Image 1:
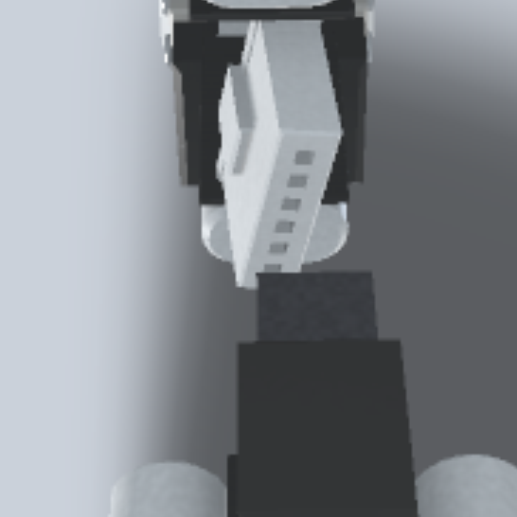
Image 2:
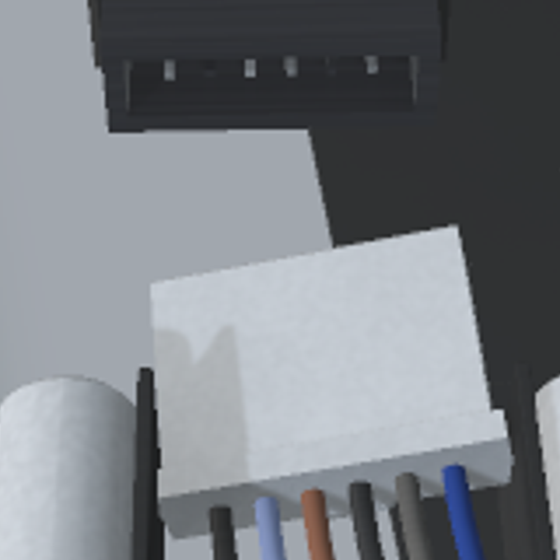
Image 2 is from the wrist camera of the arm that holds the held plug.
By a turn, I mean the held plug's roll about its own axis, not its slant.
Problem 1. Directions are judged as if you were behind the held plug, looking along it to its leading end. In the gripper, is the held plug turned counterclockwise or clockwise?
counterclockwise
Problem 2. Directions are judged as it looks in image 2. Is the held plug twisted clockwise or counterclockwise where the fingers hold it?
counterclockwise
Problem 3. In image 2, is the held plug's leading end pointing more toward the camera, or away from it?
away
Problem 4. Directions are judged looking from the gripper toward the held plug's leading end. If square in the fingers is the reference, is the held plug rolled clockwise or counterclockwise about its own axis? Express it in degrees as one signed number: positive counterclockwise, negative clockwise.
11
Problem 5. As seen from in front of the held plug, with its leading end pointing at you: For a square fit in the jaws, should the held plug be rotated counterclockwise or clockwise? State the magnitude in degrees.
counterclockwise, 11°
